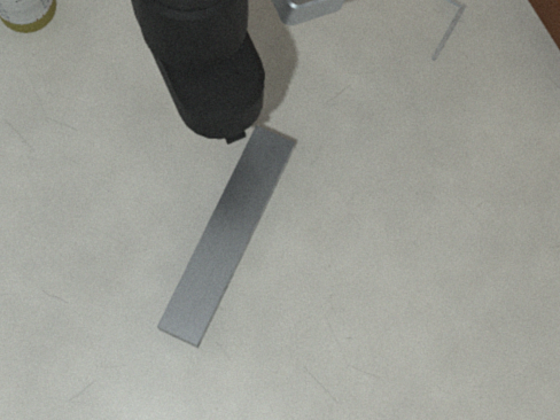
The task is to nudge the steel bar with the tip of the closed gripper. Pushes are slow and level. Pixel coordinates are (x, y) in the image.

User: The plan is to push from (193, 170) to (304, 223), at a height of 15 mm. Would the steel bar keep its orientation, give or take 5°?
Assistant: No
